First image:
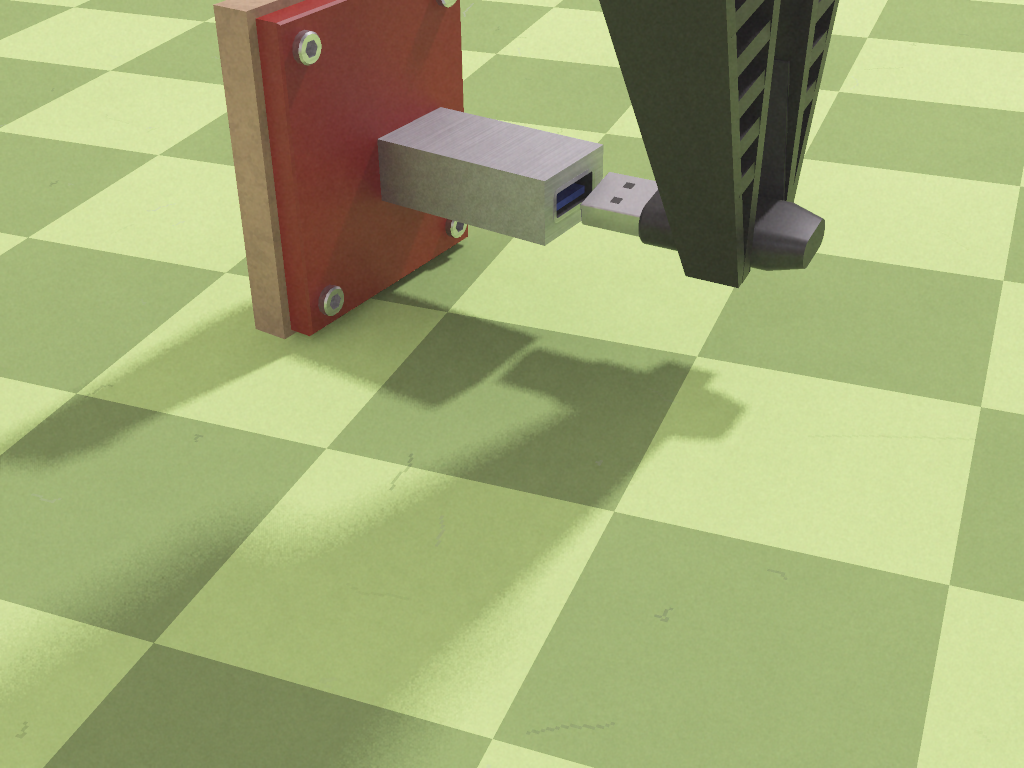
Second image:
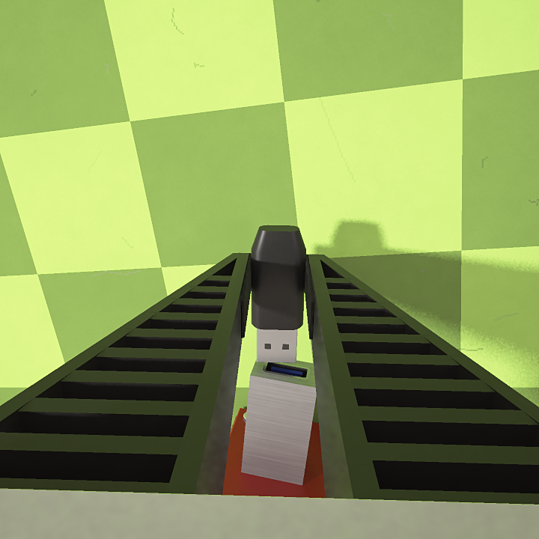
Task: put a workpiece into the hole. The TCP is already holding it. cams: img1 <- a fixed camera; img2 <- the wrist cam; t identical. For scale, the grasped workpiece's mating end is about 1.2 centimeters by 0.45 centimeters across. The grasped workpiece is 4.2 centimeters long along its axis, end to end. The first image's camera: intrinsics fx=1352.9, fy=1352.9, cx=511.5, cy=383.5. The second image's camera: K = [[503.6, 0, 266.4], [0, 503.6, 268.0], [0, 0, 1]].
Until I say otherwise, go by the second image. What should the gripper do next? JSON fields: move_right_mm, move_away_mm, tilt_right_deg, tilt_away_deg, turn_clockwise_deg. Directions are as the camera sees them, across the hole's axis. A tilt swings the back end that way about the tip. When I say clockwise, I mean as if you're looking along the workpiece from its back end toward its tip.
{"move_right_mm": 3.4, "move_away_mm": -1.8, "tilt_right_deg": 5, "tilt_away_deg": 0, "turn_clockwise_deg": 9}
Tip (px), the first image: (595, 197)
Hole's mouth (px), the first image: (574, 194)
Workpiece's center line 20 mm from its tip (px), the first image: (696, 218)
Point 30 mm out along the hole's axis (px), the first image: (724, 232)
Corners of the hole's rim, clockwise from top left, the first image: (556, 193), (592, 170), (591, 195), (556, 218)
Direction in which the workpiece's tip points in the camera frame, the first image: [-0.87, -0.25, 0.42]
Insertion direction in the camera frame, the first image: [-0.83, -0.28, 0.48]
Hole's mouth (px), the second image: (286, 369)
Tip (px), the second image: (276, 359)
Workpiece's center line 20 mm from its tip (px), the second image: (277, 299)
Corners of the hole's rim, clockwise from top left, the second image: (268, 361), (307, 369), (305, 378), (265, 370)
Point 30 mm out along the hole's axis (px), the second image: (297, 279)
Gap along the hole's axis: 0.22 cm
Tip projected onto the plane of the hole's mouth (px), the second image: (275, 365)
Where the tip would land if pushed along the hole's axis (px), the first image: (584, 195)
